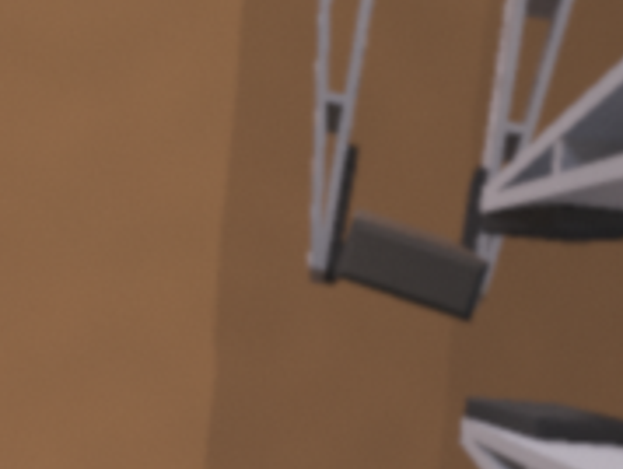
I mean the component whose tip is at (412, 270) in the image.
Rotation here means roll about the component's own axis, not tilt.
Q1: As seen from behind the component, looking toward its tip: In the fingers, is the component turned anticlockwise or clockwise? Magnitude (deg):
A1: 9.0° anticlockwise
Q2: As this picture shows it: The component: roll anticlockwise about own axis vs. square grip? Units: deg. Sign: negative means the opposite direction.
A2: -9.0
